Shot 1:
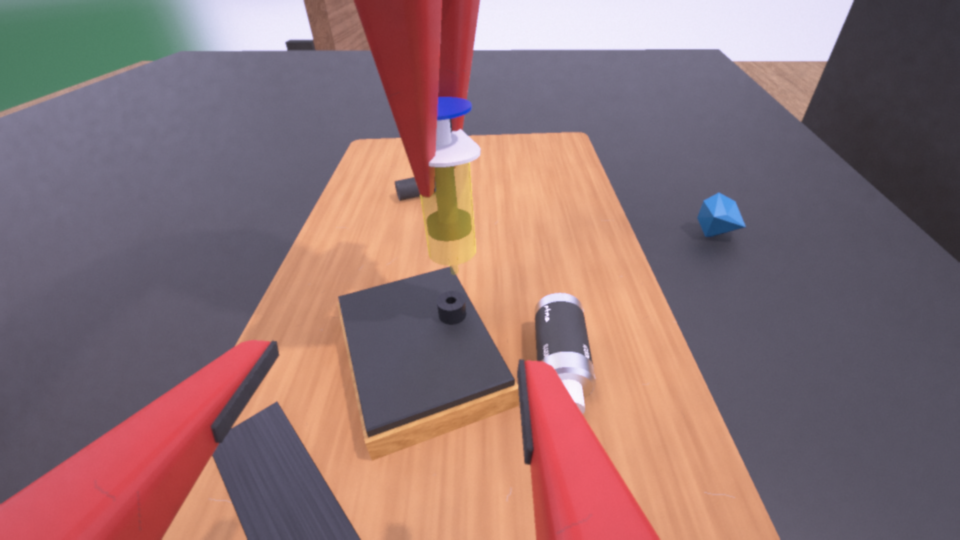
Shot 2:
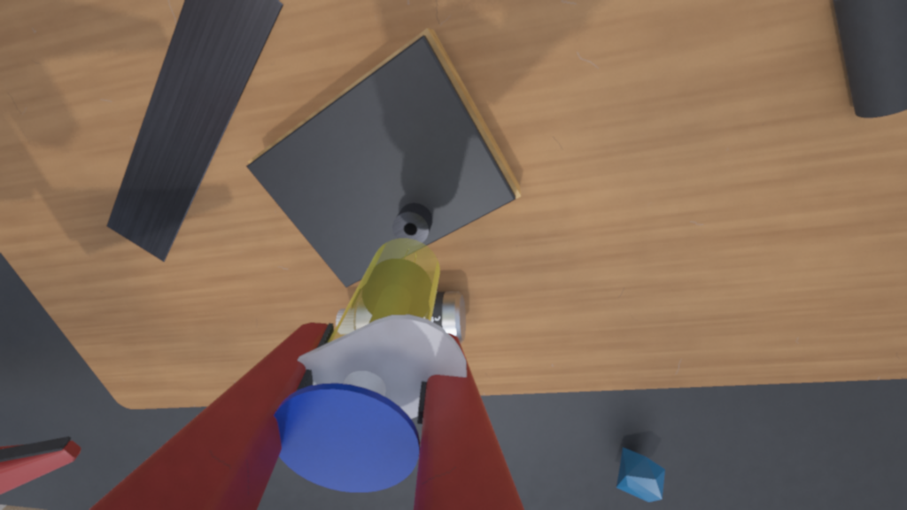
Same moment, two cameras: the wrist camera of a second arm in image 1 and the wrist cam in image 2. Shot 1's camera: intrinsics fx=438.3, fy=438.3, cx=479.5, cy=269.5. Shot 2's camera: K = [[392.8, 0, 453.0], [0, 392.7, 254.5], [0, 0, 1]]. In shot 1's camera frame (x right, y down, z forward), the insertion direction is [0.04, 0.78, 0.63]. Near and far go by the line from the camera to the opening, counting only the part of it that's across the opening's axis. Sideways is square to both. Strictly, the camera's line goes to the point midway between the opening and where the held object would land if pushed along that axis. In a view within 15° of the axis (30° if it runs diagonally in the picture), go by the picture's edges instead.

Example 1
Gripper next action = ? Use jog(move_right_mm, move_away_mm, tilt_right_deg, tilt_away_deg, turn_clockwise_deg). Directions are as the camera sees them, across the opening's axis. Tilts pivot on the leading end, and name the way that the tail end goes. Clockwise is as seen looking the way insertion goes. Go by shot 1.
jog(-3.4, -3.0, 1, -3, 0)
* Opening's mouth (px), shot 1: (450, 300)
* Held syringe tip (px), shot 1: (454, 272)
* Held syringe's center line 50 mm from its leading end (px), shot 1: (445, 183)
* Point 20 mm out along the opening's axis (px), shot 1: (447, 271)
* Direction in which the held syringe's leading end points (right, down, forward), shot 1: [0.05, 0.81, 0.58]
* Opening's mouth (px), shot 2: (410, 229)
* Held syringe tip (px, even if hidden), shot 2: (411, 253)
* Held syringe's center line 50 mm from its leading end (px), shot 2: (383, 333)
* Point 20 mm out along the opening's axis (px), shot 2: (399, 251)
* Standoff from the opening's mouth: 16.5 mm
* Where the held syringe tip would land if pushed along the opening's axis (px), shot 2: (419, 234)
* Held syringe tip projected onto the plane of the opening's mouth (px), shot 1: (456, 296)
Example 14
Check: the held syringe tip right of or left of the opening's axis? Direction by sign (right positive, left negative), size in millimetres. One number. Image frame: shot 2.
4.6
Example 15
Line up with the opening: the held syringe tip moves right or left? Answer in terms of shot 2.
Left
